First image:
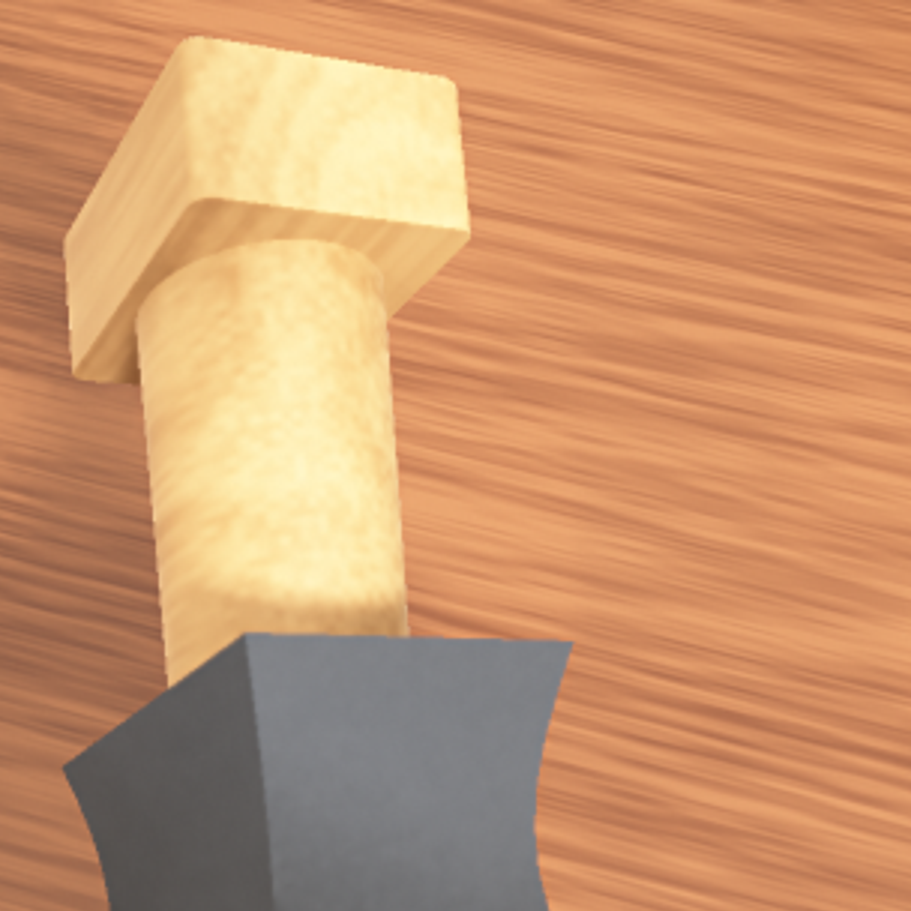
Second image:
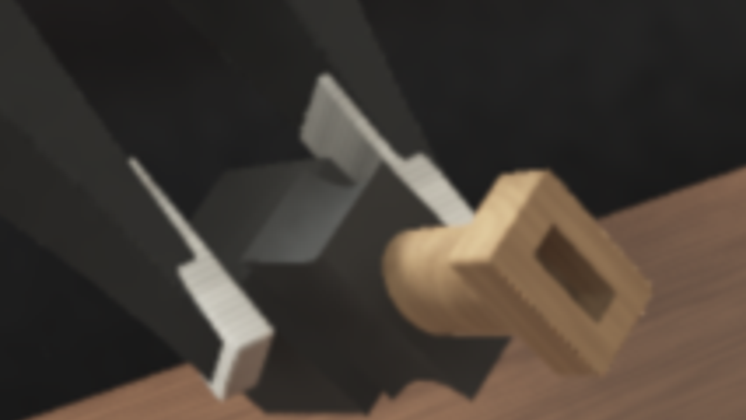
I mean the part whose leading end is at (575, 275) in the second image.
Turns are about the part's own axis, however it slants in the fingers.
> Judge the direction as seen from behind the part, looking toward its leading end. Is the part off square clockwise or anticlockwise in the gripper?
clockwise
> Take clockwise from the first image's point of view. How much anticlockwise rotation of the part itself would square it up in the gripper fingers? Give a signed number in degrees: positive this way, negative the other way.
26.1
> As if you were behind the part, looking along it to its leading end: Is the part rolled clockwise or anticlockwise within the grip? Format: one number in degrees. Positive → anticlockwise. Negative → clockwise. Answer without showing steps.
-26.1
